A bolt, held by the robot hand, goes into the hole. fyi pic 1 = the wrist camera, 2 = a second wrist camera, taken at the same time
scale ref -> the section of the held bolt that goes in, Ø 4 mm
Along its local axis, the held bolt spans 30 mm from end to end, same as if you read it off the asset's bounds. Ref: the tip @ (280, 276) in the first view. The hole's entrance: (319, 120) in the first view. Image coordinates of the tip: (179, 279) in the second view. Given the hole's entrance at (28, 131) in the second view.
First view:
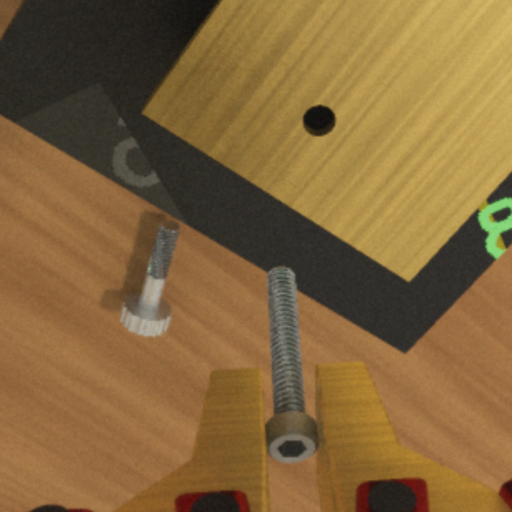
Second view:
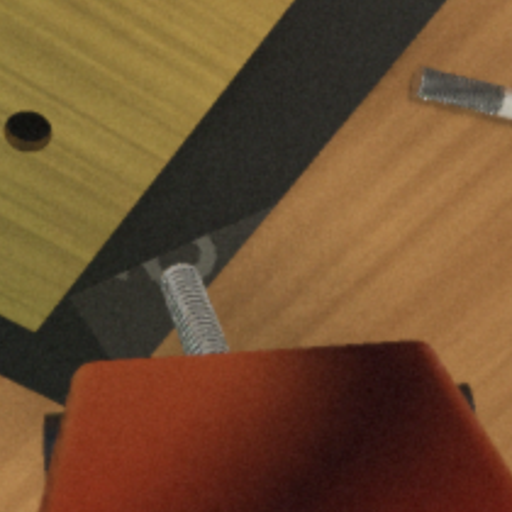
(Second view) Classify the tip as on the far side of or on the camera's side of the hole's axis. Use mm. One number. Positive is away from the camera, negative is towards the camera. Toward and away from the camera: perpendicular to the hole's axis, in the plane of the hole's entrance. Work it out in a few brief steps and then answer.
The second view: tip at (179, 279), hole at (28, 131)
The first view: tip at (280, 276), hole at (319, 120)
Let g be the gap along the axis, d the offset away from the second view's camera, and s the offset to the right in the second view
s ≈ 15.7 mm
In the second view it looks 11.8 mm out along the axis: 0.48 g + 0.87 d - 0.1 s = 11.8
In the first view it looks 19.7 mm out along the axis: 0.4 g - 0.29 d + 0.87 s = 19.7
Solving: g = 18.7 mm, d = 5.0 mm
Final answer: 5.0
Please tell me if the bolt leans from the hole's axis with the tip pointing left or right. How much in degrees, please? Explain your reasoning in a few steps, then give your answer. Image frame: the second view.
Tip at (179, 279)
10 mm back along its center line: (202, 339)
If it were straight, that would be at (182, 341)
The difference has a component of 20.4 px right
At about 11.07 px/mm, that's 20.4 / 11.07 = 1.8 mm
Its rear end leans asin(1.8 / 10) = 10° that way, so its tip points left
Final answer: 10° left
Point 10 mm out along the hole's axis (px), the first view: (325, 149)
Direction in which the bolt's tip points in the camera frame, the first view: [-0.08, -0.68, 0.73]
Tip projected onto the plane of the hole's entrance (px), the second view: (176, 181)
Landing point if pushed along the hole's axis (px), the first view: (274, 212)
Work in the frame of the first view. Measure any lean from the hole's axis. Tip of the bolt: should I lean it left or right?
Left.
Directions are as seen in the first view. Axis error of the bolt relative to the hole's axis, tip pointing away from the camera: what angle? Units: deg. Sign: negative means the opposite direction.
-10
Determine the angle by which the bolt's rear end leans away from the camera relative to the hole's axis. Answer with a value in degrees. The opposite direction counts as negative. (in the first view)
10
